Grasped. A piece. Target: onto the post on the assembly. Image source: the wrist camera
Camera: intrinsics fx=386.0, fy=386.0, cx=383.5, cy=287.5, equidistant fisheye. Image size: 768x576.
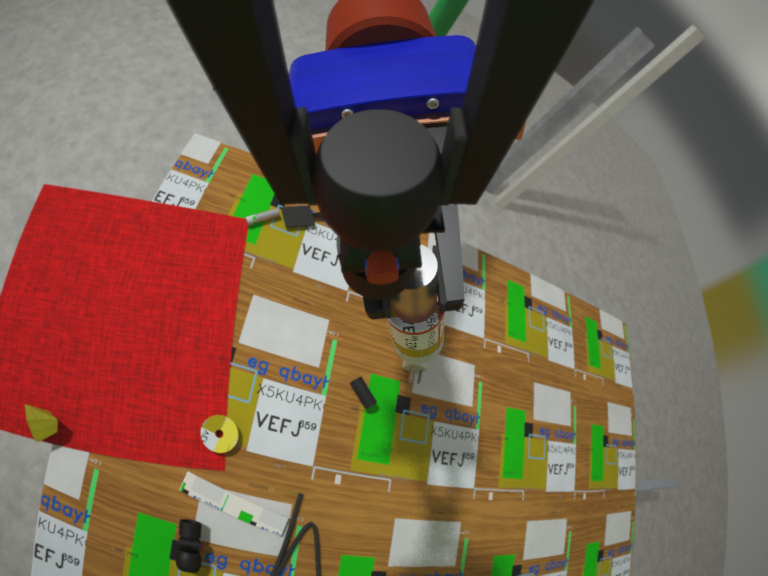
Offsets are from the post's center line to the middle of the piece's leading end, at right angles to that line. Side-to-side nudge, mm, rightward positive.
9.1 mm
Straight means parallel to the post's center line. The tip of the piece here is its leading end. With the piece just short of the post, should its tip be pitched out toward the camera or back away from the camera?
Out toward the camera
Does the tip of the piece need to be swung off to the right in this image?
Yes.
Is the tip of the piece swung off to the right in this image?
No.
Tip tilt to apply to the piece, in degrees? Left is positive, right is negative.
-6°
